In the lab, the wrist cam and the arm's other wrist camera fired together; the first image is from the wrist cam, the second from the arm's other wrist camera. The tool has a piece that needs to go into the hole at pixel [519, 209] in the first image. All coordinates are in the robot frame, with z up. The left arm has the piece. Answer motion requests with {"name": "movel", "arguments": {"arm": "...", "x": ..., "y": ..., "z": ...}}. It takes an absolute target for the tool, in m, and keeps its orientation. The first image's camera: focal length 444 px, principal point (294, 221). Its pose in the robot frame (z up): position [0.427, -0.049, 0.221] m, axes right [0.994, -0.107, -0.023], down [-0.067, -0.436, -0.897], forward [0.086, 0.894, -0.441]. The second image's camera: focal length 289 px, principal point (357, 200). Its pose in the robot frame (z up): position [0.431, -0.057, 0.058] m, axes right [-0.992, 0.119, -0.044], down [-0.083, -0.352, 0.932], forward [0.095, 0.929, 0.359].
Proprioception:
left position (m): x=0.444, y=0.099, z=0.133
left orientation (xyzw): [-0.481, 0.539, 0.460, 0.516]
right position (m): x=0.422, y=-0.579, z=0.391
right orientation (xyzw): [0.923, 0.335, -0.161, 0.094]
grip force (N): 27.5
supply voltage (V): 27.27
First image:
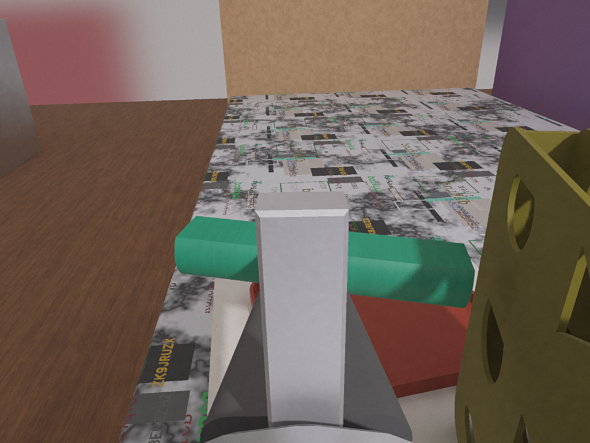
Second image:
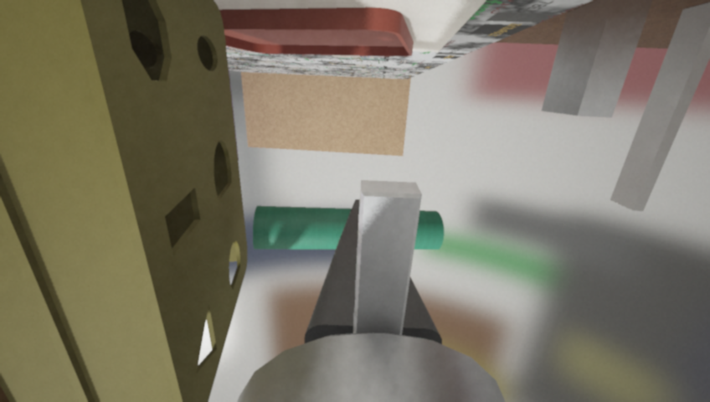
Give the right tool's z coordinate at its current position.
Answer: 0.391 m
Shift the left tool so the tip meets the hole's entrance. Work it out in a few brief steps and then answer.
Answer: Now at x=0.444, y=0.099, z=0.133
Move by x=0.014, y=-0.002, z=0.025
x: 0.444 + 0.014 = 0.458
y: 0.099 - 0.002 = 0.097
z: 0.133 + 0.025 = 0.158
=> {"name": "movel", "arguments": {"arm": "left", "x": 0.458, "y": 0.097, "z": 0.158}}
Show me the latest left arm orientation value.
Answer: [-0.481, 0.539, 0.460, 0.516]
